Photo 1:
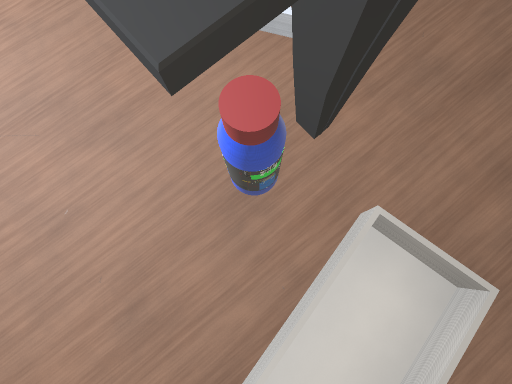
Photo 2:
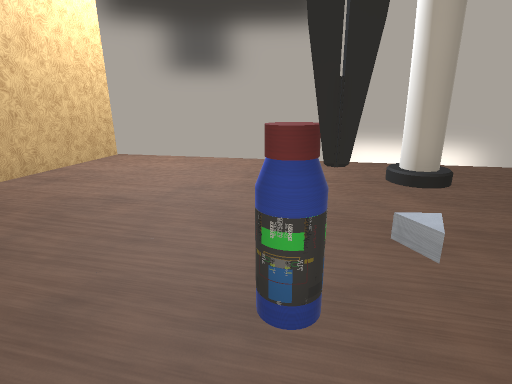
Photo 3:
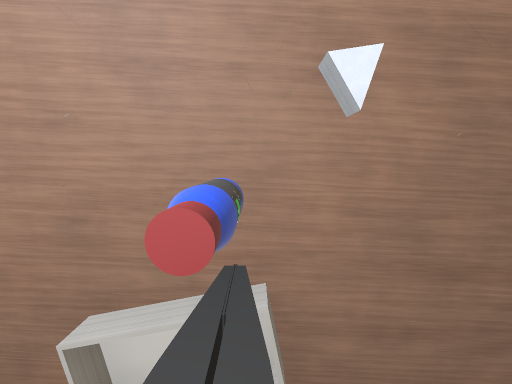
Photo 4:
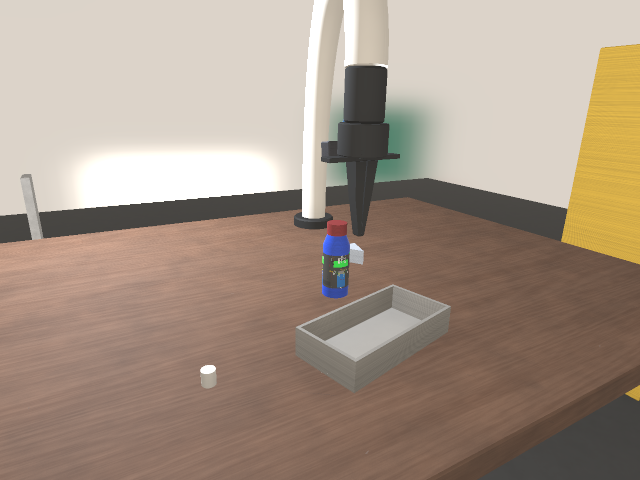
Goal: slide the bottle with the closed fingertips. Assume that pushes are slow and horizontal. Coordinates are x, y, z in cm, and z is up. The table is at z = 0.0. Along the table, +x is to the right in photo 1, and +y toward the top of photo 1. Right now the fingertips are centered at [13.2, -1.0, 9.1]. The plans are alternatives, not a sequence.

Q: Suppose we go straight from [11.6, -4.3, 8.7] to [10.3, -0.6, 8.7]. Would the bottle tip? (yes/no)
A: yes

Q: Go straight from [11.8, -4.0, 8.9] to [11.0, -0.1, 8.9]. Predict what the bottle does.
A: It starts to tip over.

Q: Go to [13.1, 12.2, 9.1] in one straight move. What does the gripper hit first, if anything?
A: Nothing

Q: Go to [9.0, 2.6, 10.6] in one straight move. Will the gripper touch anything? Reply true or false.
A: true
